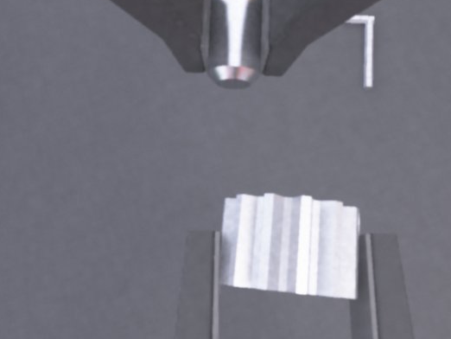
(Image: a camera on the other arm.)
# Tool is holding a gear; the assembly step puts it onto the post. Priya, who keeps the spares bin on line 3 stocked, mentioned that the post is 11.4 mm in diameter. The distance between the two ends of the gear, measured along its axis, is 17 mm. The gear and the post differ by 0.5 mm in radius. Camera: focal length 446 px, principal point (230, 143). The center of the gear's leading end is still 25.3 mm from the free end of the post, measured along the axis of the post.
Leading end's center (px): (290, 207)
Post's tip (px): (233, 84)
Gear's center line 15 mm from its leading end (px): (286, 280)
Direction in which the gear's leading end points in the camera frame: [0.10, -0.95, 0.29]
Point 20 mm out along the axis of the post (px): (229, 177)
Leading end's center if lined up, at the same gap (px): (228, 203)
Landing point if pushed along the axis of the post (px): (292, 92)
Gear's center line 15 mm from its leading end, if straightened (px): (289, 280)
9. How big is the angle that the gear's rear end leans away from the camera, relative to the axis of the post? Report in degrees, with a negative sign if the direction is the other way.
-7
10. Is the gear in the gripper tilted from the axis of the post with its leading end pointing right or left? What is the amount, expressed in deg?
Right, 3°
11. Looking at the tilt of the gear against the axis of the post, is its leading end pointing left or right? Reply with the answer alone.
Right
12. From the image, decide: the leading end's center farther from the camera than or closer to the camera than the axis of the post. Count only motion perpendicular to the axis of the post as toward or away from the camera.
Farther
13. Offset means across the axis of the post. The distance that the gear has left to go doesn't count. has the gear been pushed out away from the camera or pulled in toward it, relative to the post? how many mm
pushed out away from the camera, 5.6 mm
